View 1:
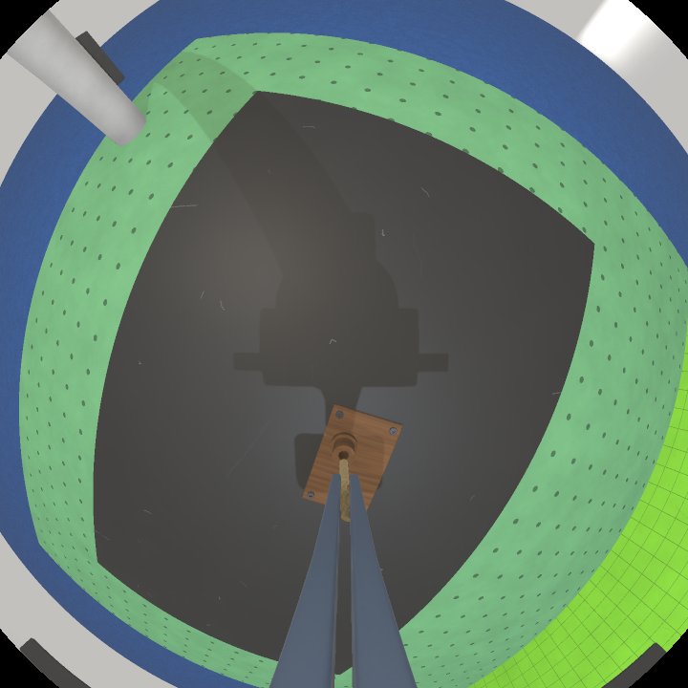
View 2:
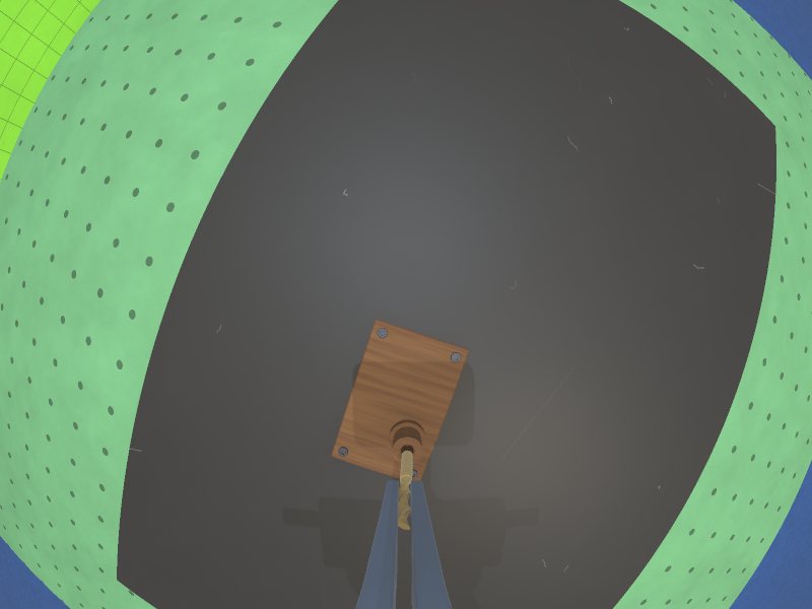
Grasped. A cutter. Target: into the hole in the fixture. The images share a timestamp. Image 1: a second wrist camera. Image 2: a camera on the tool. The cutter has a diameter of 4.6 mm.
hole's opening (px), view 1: [343, 456]
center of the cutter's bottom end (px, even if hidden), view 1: [343, 462]
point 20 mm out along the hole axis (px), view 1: [343, 470]
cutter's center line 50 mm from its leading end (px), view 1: [345, 509]
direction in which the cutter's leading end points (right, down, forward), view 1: [-0.02, 0.00, 1.00]
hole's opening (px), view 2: [407, 451]
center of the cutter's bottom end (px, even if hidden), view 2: [407, 454]
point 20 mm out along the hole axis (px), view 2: [407, 469]
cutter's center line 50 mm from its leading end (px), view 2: [404, 513]
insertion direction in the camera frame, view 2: [0.01, 0.00, 1.00]
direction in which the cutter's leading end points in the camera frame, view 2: [0.03, 0.01, 1.00]
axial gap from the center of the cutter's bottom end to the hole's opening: 7.0 mm
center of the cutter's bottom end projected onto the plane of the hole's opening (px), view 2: [407, 449]
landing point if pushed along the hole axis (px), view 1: [343, 457]
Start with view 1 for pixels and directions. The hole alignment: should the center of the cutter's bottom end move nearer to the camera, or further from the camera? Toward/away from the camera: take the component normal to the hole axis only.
nearer
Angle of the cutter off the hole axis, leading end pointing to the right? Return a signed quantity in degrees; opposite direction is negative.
-1
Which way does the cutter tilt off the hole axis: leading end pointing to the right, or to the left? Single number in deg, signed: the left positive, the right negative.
1
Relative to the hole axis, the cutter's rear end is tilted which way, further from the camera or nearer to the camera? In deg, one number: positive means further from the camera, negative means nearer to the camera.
0
